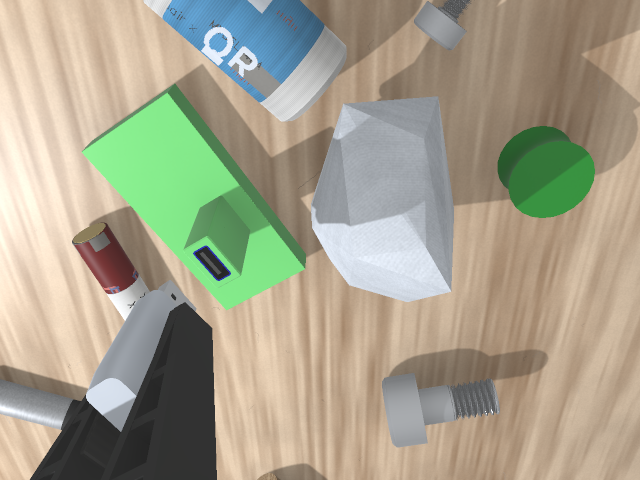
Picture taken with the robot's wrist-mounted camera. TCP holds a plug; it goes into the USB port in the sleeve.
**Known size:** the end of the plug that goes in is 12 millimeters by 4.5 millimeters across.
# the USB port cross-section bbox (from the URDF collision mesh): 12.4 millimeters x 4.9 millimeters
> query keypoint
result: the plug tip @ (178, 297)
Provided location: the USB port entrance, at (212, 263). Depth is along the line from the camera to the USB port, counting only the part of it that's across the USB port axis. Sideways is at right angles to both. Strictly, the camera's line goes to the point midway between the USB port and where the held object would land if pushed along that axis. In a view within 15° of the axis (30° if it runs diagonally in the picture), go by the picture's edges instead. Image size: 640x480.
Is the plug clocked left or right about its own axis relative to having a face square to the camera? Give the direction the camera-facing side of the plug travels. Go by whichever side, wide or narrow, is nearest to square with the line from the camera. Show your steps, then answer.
Across its leading end, its midline runs from (164, 283) to (191, 312)
Square to the camera, that would run from (158, 289) to (197, 305)
So it's rolled about 29° right
Final answer: Right
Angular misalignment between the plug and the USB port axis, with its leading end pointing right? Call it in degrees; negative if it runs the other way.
2
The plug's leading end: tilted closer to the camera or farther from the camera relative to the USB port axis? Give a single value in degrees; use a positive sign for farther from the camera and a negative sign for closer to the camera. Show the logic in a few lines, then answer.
Leading end at (178, 297)
30 mm back along its center line: (150, 357)
If it were straight, that would be at (151, 371)
The difference has a component of 12.2 px closer to the camera
At about 2.91 px/mm, that's 12.2 / 2.91 = 4.2 mm
Its back end leans asin(4.2 / 30) = 8° that way, so its leading end points farther from the camera
Final answer: 8
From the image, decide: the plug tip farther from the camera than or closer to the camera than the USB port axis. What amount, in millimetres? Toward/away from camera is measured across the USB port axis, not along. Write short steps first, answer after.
Leading end at (178, 297), USB port at (212, 263)
Gap along the axis ≈ 16.6 mm
Pushed straight in, it lands at (189, 266)
Its miss has a component of 9.2 px farther from the camera
Scale that way ≈ 2.54 px/mm
Offset = 9.2 / 2.54 = 3.6 mm
Final answer: Farther, 3.6 mm
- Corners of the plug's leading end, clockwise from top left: (158, 286), (170, 279), (197, 308), (185, 315)
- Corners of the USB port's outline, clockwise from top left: (194, 253), (206, 246), (230, 273), (218, 280)
